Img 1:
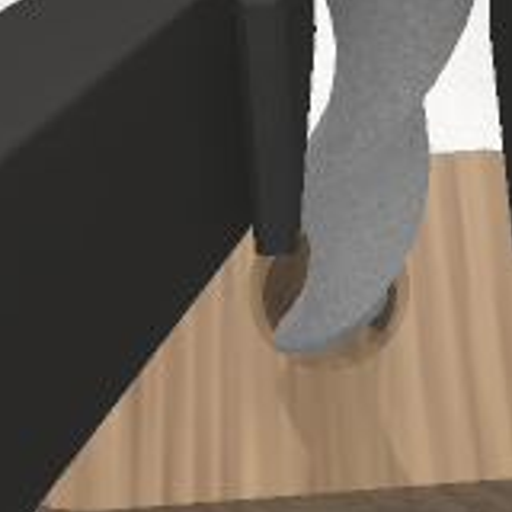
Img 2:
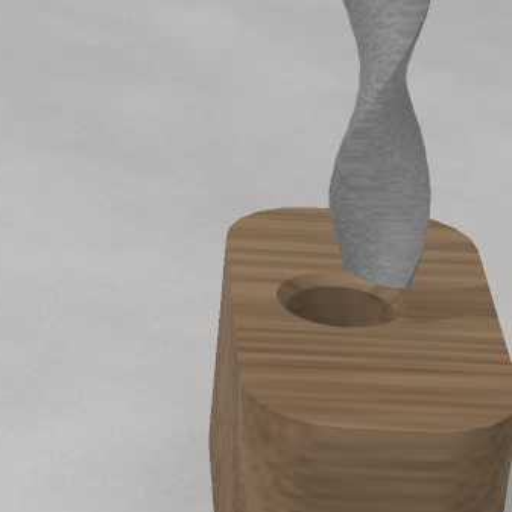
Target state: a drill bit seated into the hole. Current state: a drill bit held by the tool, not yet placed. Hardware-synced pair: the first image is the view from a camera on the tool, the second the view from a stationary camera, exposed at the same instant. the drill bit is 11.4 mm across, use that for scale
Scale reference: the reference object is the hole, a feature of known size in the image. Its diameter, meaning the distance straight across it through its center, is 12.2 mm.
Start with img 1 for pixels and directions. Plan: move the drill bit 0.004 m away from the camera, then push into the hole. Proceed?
No. Tilt the drill bit's tail end 7° left and 3° towards the camera, pivoting on its lower end. Then make that move, and slide it straight in.
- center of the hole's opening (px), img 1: (328, 287)
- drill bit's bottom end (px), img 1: (331, 314)
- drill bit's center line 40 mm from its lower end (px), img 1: (375, 51)
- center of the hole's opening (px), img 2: (341, 299)
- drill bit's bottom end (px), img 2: (377, 274)
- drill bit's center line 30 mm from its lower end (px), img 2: (384, 14)
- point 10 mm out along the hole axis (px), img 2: (350, 219)
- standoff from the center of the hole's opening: 0.003 m
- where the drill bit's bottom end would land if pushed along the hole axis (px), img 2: (374, 300)
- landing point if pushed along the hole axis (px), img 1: (333, 328)
